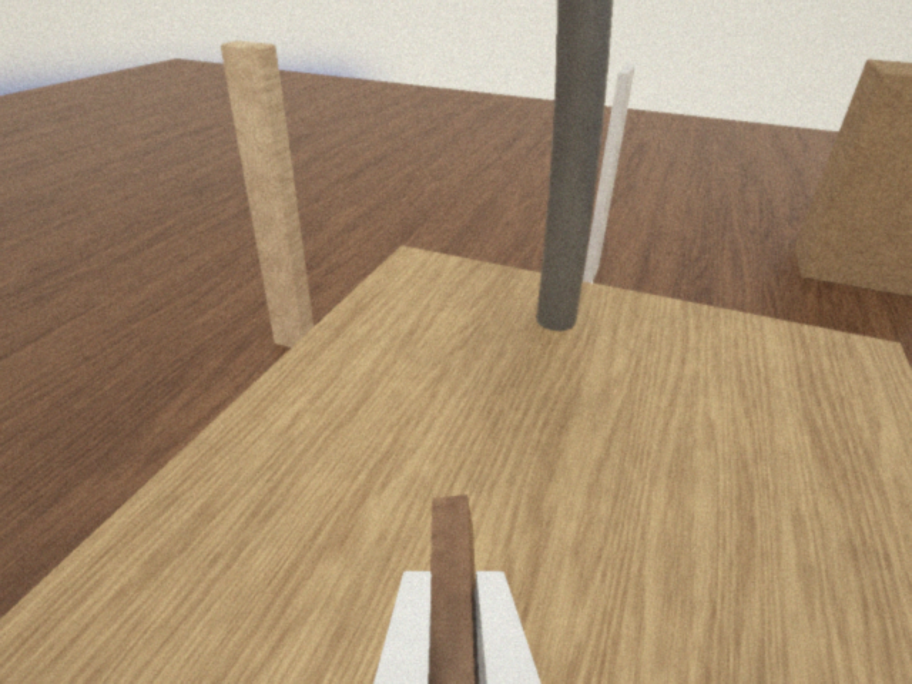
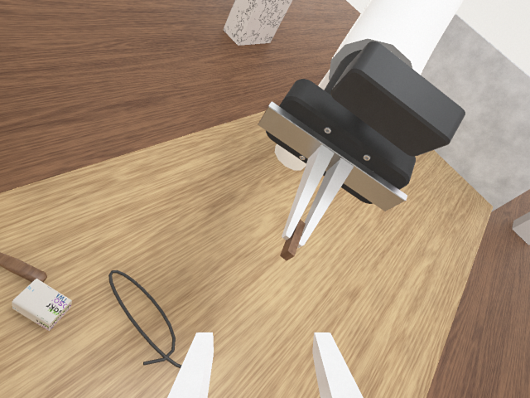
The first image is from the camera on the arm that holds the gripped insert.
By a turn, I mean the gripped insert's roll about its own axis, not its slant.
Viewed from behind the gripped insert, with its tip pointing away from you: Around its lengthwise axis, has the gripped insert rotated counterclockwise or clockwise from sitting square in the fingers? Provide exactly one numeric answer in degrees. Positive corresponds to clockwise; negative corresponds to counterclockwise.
-9.2
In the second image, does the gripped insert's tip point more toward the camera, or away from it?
Toward
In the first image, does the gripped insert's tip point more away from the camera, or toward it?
Away
